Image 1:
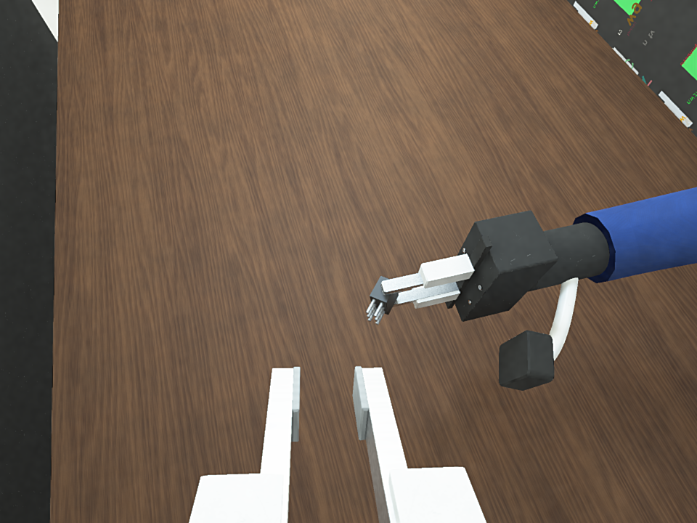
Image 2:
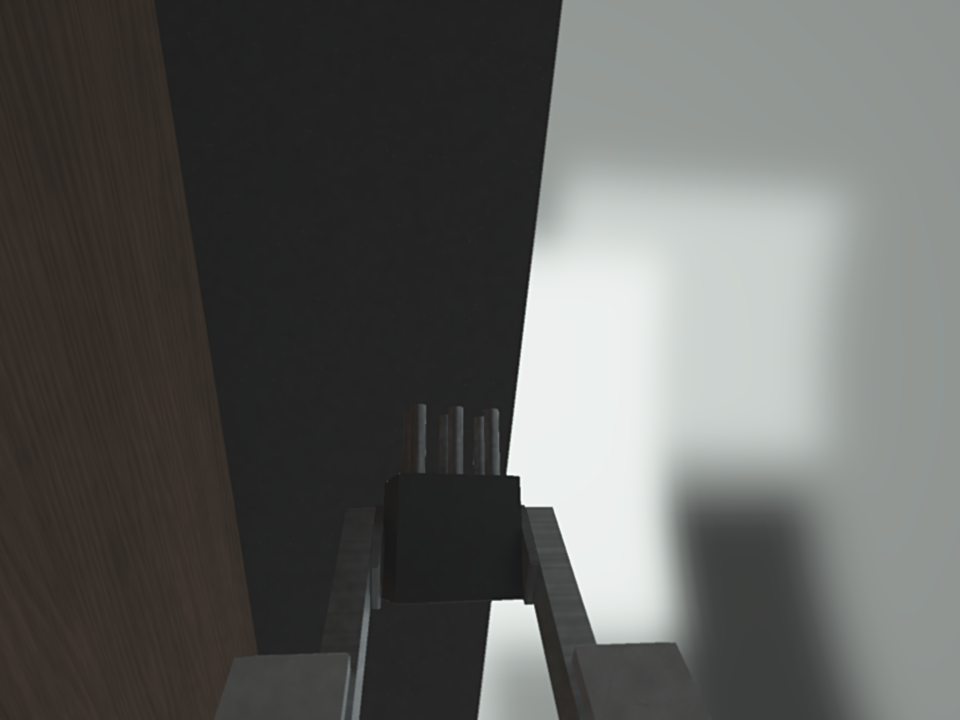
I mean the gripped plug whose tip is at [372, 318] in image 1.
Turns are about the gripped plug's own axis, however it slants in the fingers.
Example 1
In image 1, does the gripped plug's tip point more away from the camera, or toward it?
toward
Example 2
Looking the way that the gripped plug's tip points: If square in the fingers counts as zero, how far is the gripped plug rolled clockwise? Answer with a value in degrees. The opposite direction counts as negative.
12
